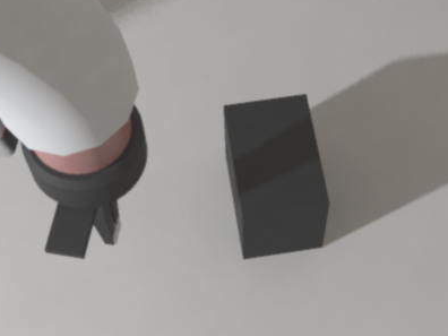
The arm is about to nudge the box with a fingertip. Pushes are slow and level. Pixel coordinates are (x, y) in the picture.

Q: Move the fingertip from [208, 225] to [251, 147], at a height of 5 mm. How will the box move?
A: It slides, and turns clockwise by about 25° (seen from above).

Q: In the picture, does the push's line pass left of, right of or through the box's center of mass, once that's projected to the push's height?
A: Left of it

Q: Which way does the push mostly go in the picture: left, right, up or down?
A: up
